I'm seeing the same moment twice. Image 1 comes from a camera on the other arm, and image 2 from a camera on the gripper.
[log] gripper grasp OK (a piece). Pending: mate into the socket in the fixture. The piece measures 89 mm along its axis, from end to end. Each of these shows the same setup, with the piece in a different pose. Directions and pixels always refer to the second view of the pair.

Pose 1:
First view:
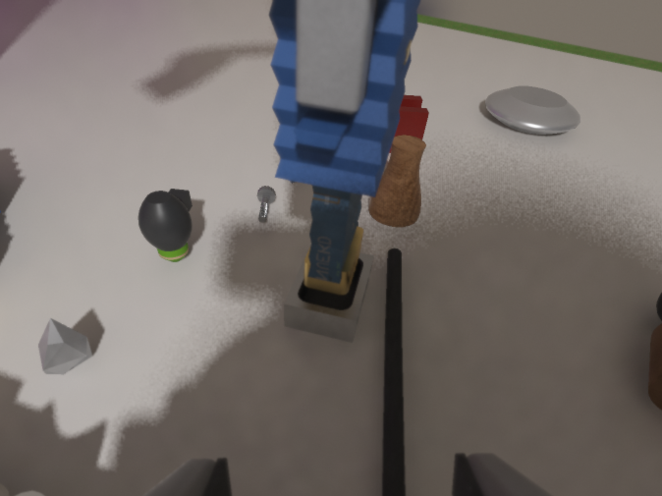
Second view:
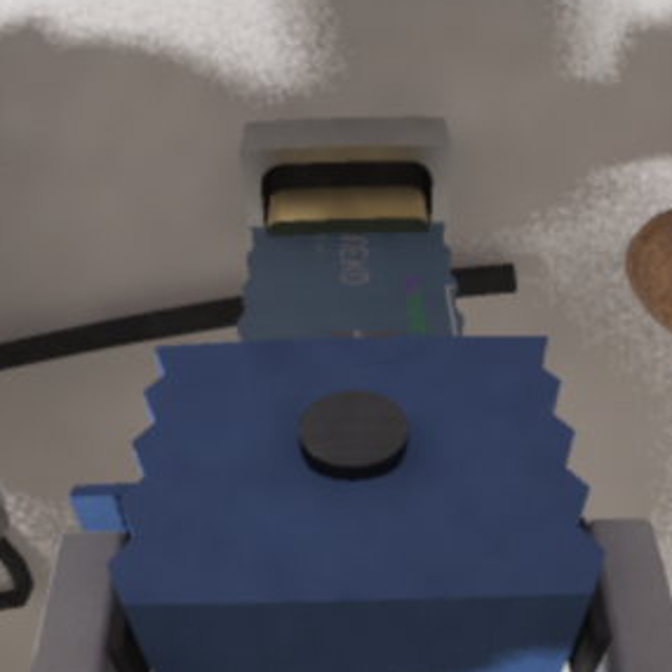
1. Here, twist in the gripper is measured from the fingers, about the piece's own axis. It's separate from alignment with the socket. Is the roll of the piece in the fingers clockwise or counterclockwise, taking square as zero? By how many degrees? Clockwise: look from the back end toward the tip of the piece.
0°
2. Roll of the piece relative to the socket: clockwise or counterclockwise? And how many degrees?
0°
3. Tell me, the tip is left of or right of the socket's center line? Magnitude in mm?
0.0 mm
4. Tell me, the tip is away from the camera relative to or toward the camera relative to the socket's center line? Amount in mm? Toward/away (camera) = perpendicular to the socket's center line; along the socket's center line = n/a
0.0 mm
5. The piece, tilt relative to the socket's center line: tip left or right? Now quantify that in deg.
0°
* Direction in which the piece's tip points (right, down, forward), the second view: [-0.02, -0.80, 0.60]
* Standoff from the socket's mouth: 4.8 mm

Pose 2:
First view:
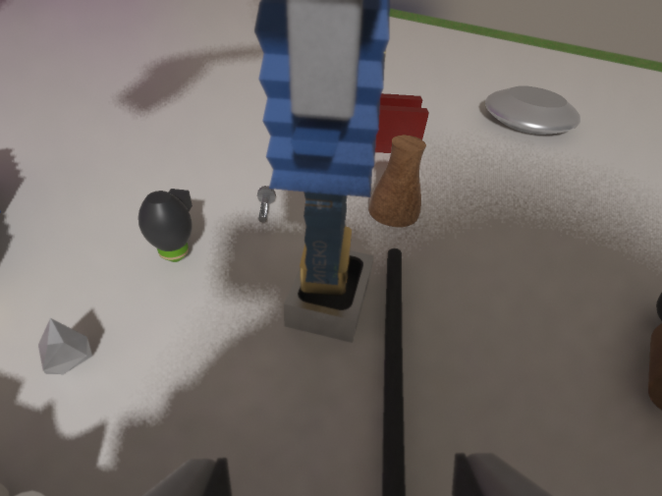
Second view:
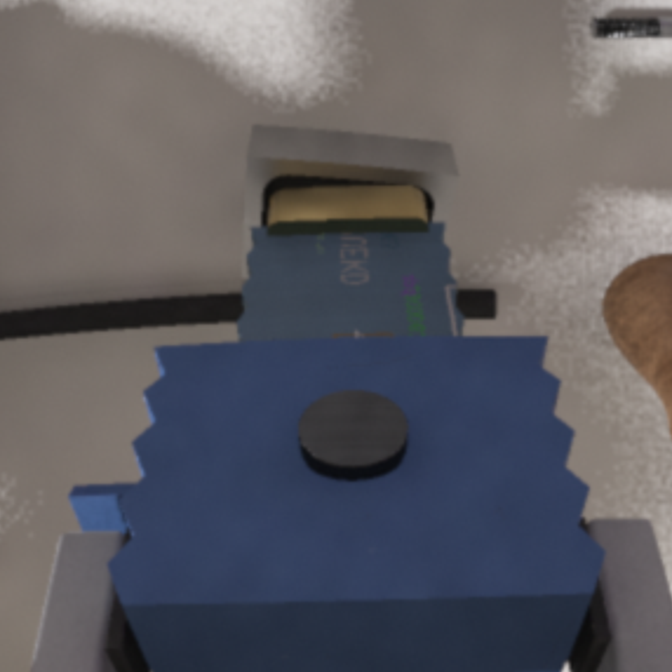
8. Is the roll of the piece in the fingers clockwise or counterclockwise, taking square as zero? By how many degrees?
0°
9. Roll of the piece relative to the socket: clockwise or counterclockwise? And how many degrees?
8° counterclockwise
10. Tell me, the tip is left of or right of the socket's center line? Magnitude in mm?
0.5 mm right
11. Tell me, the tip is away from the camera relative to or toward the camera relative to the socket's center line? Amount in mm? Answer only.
2.5 mm toward
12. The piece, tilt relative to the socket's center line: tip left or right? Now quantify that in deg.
0°
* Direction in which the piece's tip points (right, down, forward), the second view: [-0.02, -0.80, 0.60]
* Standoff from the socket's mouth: 2.8 mm
